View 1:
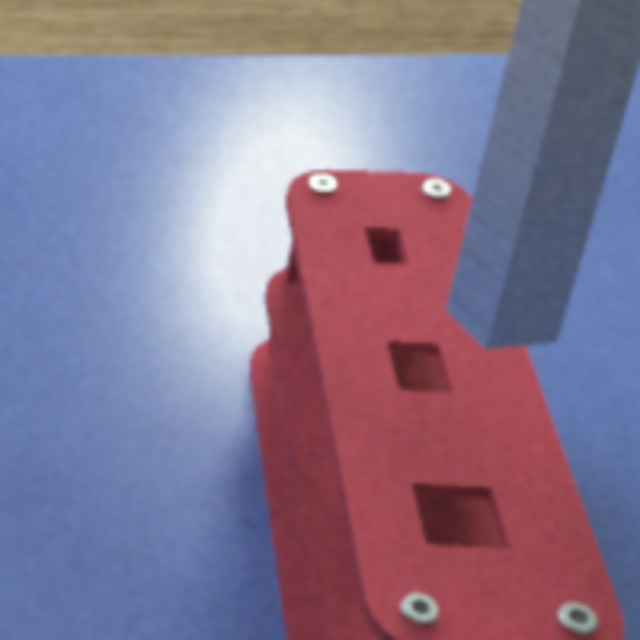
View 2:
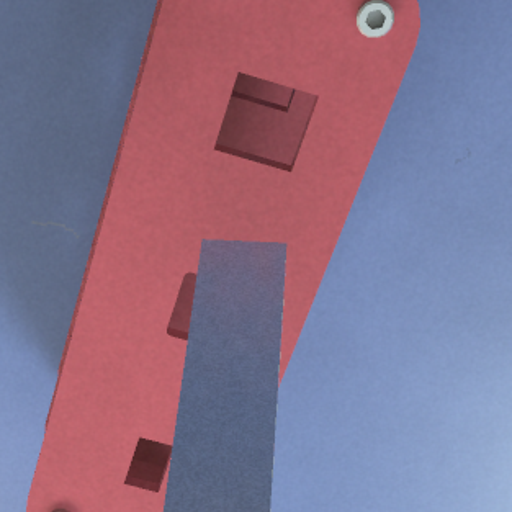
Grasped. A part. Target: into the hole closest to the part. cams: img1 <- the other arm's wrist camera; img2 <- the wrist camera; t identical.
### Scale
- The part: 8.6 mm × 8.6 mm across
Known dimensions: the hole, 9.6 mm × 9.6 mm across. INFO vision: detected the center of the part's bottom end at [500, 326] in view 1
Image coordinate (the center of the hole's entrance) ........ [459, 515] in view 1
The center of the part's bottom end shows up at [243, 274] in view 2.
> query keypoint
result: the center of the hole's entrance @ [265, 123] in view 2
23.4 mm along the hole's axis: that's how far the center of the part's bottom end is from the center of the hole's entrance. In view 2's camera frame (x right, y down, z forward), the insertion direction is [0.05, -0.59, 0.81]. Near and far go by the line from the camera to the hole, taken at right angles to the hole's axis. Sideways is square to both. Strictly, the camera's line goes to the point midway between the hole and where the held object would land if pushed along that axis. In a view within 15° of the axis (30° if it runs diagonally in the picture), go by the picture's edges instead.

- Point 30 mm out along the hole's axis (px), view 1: [533, 327]
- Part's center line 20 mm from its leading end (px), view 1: [544, 162]
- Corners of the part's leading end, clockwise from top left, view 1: [445, 310], [513, 303], [556, 342], [486, 350]
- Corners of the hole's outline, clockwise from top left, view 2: [238, 71], [319, 96], [291, 172], [213, 149]
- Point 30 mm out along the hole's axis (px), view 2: [268, 239]
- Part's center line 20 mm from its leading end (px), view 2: [230, 408]
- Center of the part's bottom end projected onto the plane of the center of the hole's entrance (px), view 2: [244, 182]
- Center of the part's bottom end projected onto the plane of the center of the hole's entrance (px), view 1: [447, 467]
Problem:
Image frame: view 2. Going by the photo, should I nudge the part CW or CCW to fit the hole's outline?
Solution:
Nudge it 16.2° CW.
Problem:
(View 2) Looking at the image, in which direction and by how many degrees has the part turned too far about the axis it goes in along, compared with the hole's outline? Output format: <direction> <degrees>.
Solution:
counterclockwise 16.2
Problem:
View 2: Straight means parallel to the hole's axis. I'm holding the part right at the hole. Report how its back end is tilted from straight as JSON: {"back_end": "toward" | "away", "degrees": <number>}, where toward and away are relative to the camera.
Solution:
{"back_end": "away", "degrees": 9.8}
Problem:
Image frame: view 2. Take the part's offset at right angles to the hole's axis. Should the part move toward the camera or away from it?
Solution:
toward
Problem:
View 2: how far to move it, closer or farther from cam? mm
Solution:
closer, 7.2 mm
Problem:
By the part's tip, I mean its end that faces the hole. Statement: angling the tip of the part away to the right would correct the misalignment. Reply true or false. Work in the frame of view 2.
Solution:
false
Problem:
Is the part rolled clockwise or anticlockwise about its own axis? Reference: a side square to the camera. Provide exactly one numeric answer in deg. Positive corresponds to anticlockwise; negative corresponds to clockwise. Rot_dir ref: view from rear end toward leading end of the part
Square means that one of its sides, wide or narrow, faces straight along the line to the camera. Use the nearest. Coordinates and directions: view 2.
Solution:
3.4
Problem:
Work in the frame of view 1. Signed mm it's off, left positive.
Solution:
3.2 mm
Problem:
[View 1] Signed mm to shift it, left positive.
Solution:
-3.2 mm
